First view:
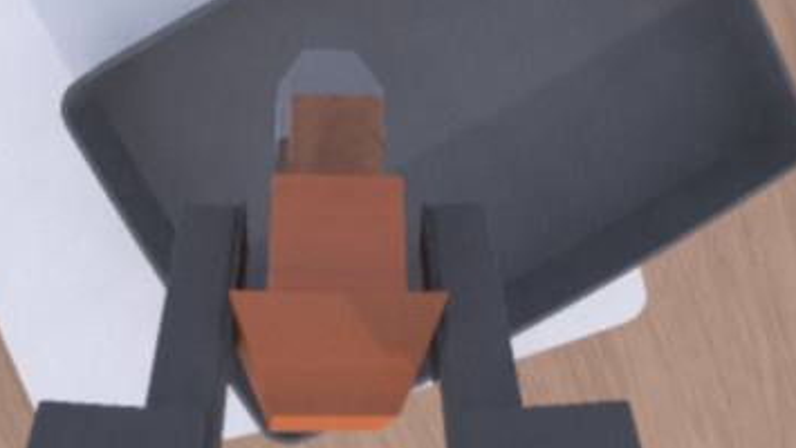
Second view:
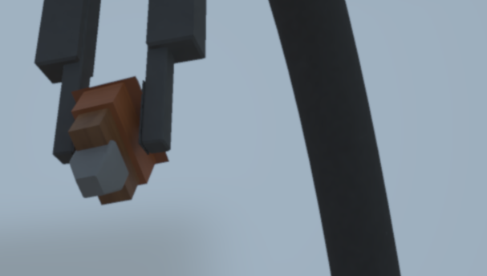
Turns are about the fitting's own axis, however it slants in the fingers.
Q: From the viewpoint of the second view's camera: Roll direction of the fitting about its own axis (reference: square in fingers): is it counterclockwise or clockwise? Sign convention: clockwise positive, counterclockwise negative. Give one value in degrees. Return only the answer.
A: -4
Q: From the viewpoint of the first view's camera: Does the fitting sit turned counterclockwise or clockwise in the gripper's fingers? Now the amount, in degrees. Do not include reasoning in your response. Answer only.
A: 4° clockwise
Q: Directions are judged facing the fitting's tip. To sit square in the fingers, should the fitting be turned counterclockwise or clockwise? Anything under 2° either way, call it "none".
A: Clockwise
